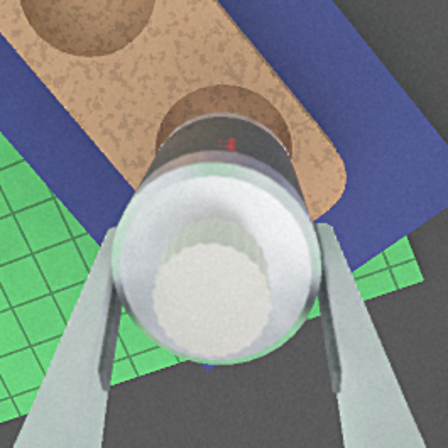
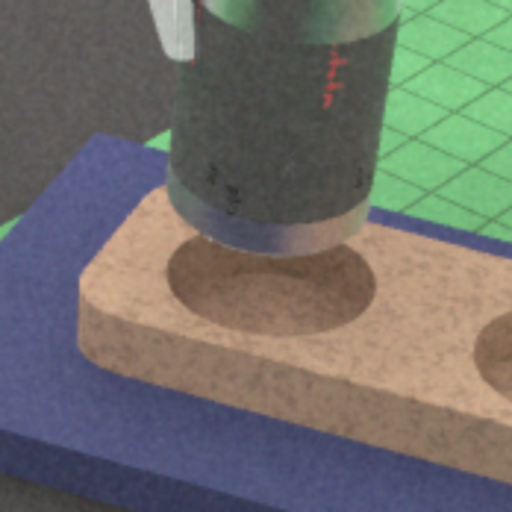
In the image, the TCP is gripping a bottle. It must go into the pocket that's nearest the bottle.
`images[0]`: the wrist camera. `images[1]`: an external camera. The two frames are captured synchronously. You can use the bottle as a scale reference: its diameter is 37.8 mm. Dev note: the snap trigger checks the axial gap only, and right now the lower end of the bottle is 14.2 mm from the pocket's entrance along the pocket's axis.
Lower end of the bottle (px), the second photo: (266, 203)
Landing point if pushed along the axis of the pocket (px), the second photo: (261, 268)
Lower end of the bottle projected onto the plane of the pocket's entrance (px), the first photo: (223, 164)

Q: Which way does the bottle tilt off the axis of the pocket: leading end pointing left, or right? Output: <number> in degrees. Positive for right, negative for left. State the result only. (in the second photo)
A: -3
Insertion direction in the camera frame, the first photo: [0.09, -0.18, 0.98]
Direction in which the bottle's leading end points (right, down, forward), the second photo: [-0.15, 0.73, 0.67]
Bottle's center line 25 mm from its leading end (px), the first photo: (219, 211)
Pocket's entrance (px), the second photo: (271, 278)
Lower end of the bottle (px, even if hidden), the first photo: (222, 181)
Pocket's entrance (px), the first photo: (223, 151)

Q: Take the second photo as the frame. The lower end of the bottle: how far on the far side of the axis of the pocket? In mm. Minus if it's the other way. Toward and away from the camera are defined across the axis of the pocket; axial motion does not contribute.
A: 3.1

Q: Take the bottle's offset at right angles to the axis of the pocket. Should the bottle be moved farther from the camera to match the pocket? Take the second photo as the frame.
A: No

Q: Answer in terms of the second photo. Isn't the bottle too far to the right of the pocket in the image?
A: No

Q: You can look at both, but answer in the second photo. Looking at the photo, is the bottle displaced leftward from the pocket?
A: Yes
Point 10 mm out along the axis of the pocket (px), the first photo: (222, 162)
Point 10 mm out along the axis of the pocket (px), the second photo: (275, 232)
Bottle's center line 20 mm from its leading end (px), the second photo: (279, 111)

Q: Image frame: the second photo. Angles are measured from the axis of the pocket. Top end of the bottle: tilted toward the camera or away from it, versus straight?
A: Toward

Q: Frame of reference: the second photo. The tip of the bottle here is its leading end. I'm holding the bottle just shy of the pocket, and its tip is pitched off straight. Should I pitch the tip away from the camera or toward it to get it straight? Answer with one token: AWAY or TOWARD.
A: TOWARD
